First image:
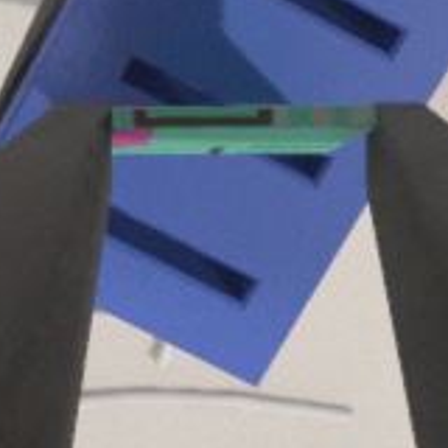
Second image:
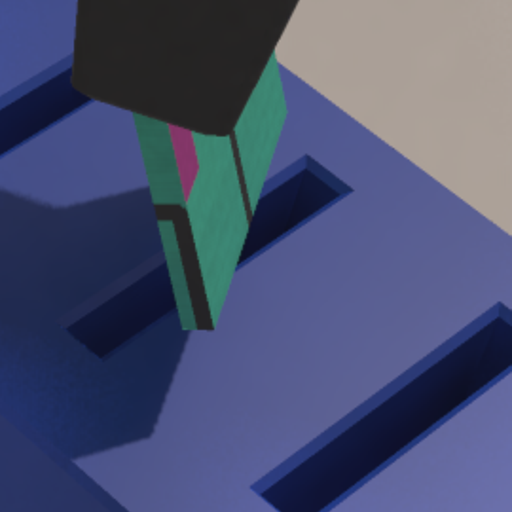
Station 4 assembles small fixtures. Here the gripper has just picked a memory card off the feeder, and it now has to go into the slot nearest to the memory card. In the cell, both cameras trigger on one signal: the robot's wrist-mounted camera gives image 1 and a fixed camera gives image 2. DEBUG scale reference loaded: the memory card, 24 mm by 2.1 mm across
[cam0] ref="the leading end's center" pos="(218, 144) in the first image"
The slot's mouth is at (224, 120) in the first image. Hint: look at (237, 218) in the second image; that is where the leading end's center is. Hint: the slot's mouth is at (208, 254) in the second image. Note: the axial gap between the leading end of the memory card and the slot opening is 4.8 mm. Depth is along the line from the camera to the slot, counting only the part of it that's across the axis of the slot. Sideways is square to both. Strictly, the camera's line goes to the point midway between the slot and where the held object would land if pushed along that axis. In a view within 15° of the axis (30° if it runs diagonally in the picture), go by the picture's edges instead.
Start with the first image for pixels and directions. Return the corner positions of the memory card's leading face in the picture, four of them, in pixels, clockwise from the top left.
(109, 135), (325, 133), (326, 152), (109, 154)
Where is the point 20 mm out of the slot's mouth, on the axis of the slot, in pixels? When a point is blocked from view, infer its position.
(224, 183)
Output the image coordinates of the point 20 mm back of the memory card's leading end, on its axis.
(234, 128)
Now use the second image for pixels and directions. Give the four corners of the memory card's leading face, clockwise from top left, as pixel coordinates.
(258, 114), (287, 114), (215, 332), (183, 331)
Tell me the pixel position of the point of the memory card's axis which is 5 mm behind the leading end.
(224, 158)
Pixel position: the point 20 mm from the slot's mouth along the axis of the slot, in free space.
(274, 45)
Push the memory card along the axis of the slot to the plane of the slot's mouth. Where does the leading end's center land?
(222, 265)
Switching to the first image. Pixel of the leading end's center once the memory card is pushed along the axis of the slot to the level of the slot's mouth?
(218, 130)
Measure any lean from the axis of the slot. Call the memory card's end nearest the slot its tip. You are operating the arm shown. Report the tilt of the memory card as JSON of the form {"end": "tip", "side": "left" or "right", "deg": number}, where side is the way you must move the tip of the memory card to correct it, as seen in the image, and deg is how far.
{"end": "tip", "side": "right", "deg": 4.6}
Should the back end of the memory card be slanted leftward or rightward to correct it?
It should be slanted leftward.
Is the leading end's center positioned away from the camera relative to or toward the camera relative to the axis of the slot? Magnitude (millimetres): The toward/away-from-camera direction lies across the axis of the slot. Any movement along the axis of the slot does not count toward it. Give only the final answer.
Away, 1 mm
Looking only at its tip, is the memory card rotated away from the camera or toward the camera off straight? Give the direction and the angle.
Away from the camera, 23.5°
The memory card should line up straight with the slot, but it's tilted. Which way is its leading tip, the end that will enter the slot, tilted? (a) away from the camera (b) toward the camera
a
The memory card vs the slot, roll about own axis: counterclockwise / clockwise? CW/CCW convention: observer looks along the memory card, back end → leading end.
Counterclockwise
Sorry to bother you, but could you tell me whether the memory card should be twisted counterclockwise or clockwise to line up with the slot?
Clockwise
